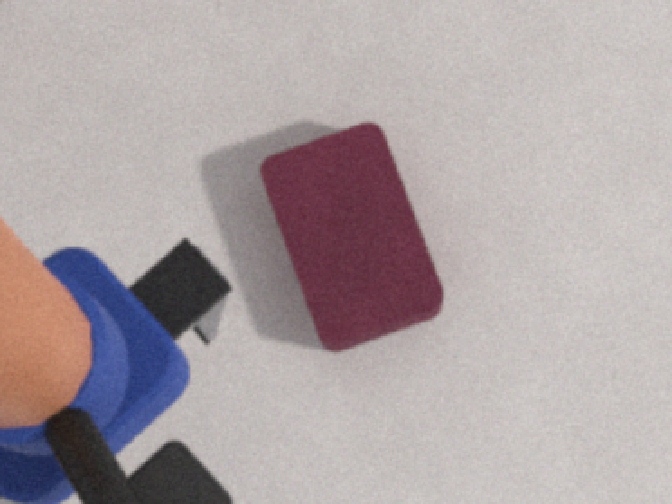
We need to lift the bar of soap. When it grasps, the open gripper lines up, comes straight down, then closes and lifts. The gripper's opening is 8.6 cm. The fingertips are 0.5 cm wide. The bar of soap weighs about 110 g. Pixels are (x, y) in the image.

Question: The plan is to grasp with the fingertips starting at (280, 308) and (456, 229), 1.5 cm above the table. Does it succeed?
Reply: Yes.
